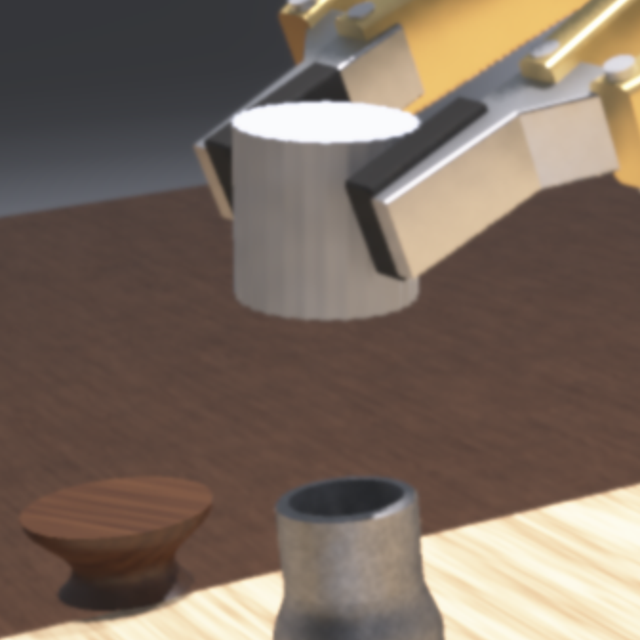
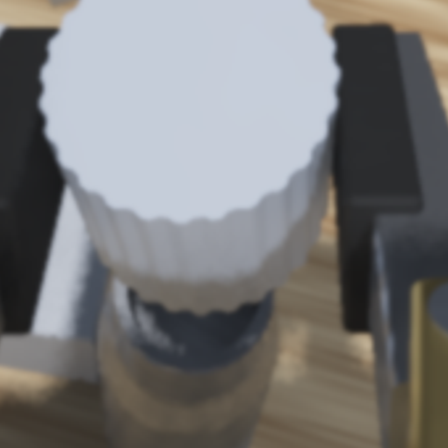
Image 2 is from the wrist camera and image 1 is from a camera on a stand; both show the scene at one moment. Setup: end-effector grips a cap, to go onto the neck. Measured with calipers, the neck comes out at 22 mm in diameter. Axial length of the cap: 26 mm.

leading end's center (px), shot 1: [326, 293]
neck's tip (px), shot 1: [346, 497]
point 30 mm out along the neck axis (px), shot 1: [329, 307]
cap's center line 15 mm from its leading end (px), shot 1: [326, 195]
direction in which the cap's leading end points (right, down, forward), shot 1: [-0.02, 0.94, 0.35]
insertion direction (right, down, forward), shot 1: [0.07, 0.95, 0.30]
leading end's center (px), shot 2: [206, 183]
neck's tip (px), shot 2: [194, 283]
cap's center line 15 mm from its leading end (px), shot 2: [197, 124]
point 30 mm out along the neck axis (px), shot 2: [204, 191]
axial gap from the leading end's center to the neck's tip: 32 mm
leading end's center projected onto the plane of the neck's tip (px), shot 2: [196, 283]
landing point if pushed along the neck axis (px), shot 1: [344, 497]
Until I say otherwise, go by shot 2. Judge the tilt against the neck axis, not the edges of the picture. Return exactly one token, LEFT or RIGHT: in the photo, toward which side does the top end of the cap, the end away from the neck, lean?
LEFT
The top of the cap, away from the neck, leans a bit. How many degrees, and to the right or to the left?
6° to the left
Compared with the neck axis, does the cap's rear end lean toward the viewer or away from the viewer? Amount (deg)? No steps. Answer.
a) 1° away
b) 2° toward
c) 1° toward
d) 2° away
b
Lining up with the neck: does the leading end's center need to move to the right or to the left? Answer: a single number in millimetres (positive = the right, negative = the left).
0
